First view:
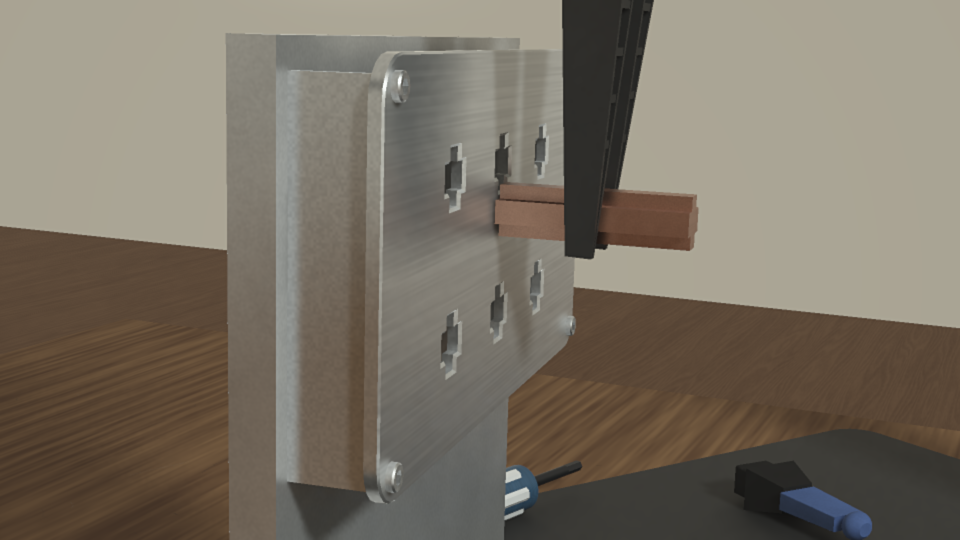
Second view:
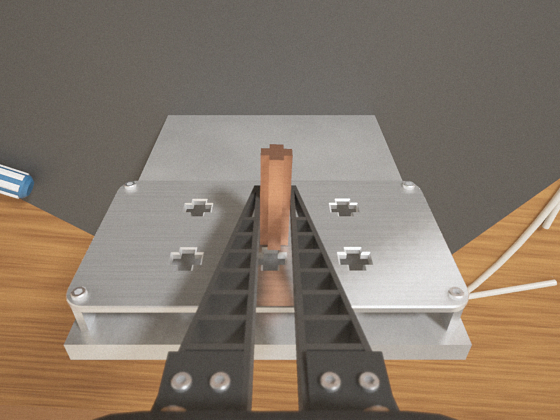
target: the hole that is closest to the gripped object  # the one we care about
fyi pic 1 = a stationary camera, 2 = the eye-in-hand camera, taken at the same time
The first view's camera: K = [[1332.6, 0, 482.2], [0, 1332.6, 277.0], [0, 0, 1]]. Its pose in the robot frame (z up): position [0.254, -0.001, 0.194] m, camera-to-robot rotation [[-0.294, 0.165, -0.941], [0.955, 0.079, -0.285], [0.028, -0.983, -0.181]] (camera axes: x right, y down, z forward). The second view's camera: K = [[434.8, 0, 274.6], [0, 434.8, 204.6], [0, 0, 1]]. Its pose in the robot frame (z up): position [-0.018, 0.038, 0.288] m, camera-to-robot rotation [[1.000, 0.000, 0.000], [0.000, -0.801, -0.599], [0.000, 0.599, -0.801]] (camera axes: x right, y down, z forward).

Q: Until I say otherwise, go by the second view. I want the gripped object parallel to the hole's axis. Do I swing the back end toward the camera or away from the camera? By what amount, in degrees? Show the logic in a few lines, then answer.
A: Tip at (273,240)
30 mm back along its center line: (275,178)
If it were straight, that would be at (273,178)
The difference has a component of 0.0 px away from the camera
At about 1.52 px/mm, that's 0.0 / 1.52 = 0.0 mm
Its back end leans asin(0.0 / 30) = 0° that way
=> 0°
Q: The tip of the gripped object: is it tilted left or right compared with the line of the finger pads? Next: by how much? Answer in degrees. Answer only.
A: left, 1°
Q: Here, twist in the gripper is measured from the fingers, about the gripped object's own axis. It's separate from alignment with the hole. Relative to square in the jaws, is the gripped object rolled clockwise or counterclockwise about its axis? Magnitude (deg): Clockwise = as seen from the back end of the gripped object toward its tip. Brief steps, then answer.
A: Across its tip, its midline runs from (260,240) to (287,240)
Square in the fingers, that would run from (260,240) to (287,240)
So it's rolled about 0°
=> 0°
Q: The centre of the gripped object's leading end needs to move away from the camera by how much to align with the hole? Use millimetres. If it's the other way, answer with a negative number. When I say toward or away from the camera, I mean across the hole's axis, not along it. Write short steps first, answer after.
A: The second view: tip at (273,240), hole at (270,258)
The first view: tip at (503,208), hole at (503,163)
Let g be the gap along the axis, d the offset away from the second view's camera, and s the offset to the right in the second view
s ≈ 1.4 mm
In the second view it looks 7.1 mm out along the axis: 0.72 g + 0.69 d = 7.1
In the first view it looks 9.7 mm across the axis (down is positive): 0.99 d + 0.11 s = 9.7
Solving: g = 0.6 mm, d = 9.6 mm
=> -9.6
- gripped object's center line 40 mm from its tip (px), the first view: (688,222)
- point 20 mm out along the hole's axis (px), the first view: (594,168)
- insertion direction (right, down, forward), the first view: [-0.96, -0.08, 0.28]
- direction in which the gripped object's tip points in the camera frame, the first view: [-0.95, -0.08, 0.31]
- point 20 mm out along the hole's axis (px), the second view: (270,217)
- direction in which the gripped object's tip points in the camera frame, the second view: [-0.02, 0.80, 0.60]
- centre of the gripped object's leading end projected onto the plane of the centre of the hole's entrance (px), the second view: (273,241)
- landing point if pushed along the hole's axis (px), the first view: (500,208)
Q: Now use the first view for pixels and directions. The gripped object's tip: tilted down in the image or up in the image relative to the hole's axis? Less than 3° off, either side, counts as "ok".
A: ok
